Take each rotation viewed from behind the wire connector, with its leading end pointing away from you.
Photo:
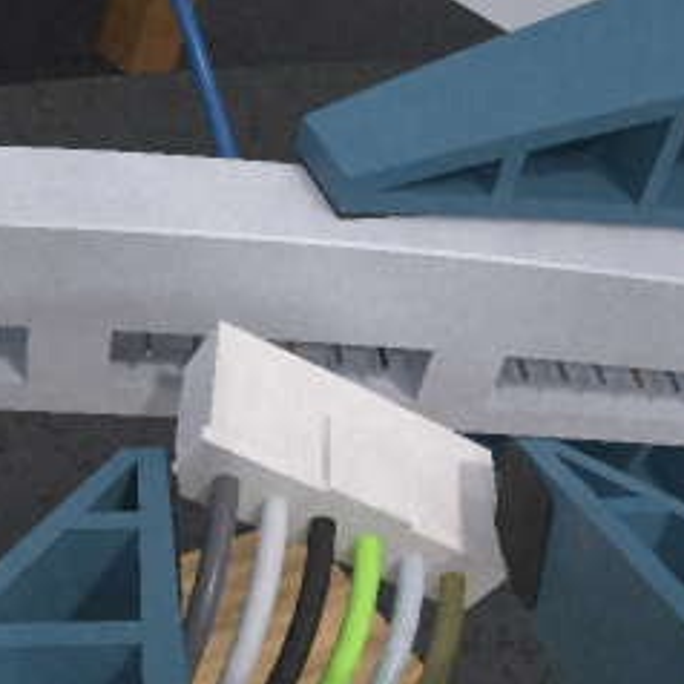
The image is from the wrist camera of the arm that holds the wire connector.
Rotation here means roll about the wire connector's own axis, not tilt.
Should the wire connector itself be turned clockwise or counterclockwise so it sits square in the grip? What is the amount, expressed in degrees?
Counterclockwise, 27°
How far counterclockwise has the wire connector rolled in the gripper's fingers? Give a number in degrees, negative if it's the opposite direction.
-27
